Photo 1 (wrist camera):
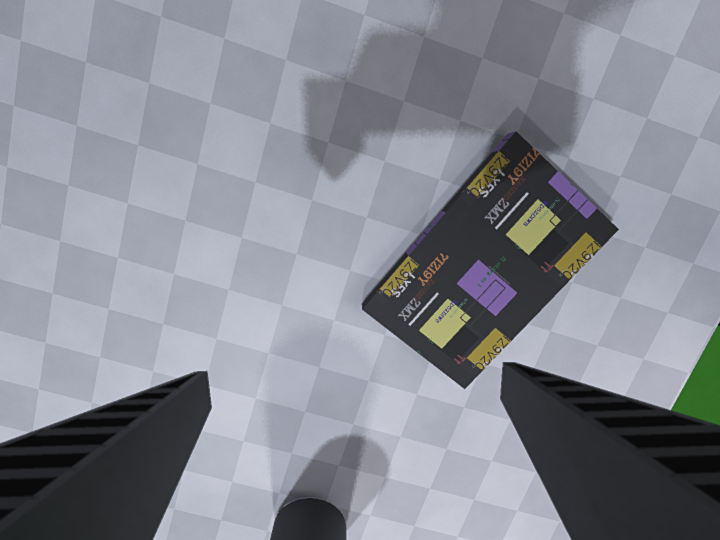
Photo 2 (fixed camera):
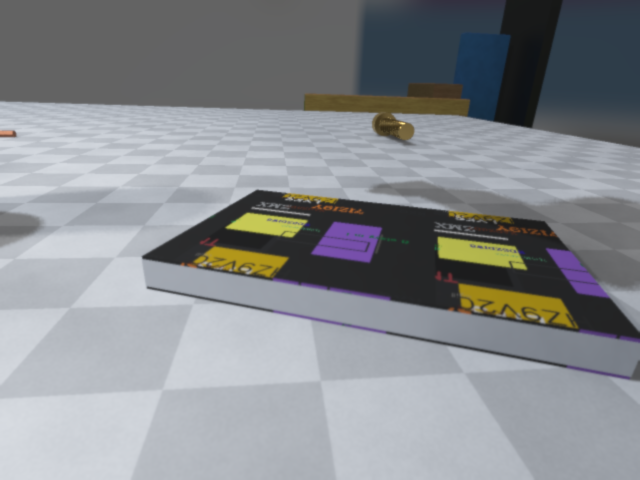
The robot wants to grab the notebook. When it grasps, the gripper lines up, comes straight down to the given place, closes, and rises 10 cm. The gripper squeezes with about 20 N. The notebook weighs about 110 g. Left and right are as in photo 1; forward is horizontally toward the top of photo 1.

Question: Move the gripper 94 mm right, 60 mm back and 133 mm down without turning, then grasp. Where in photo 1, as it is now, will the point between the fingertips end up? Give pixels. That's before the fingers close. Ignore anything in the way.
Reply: [495, 360]

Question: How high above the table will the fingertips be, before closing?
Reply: 4 mm

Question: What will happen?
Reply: A finger hits the notebook on the way in.
